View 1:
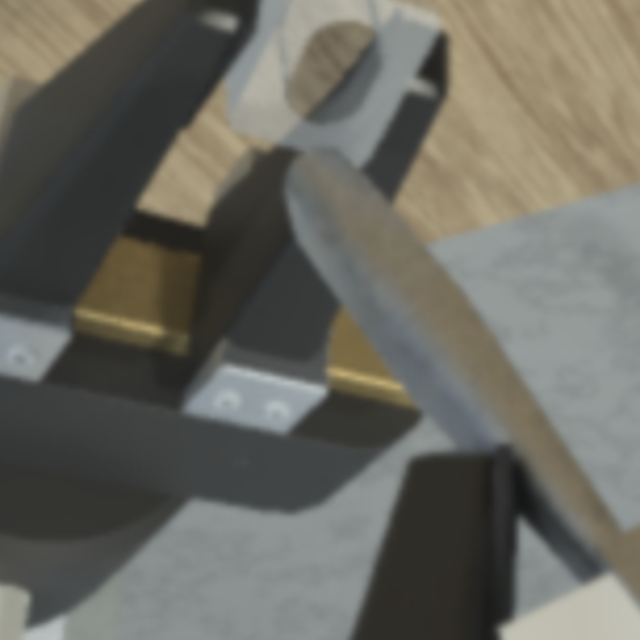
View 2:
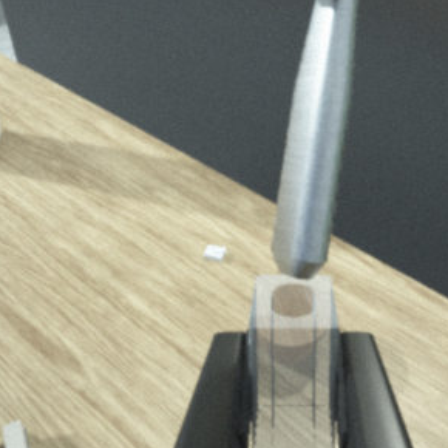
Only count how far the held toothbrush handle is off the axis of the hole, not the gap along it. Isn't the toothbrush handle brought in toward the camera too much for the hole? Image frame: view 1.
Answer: No
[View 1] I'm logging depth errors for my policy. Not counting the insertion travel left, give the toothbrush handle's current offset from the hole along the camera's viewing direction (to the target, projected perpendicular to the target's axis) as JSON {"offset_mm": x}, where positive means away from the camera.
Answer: {"offset_mm": 8.2}
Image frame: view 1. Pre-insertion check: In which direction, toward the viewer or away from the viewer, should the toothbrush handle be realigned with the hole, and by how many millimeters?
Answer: Toward the viewer, 8.2 mm
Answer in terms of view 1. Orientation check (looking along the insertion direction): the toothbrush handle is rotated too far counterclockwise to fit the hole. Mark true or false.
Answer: True
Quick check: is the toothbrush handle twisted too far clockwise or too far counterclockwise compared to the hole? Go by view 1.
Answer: counterclockwise
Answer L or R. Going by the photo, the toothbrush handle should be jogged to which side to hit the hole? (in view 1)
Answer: R
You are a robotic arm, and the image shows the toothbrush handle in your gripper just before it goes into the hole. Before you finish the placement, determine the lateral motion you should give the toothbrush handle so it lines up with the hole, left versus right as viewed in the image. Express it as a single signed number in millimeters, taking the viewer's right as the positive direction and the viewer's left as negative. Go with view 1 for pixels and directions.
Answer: +4.6 mm
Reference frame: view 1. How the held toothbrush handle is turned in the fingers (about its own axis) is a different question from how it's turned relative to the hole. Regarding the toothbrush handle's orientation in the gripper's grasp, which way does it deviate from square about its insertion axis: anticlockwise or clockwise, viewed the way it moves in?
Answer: Anticlockwise
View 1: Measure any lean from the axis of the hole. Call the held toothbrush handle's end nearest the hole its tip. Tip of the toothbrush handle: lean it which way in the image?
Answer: Right
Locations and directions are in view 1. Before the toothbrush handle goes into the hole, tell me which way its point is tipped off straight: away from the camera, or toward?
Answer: Away
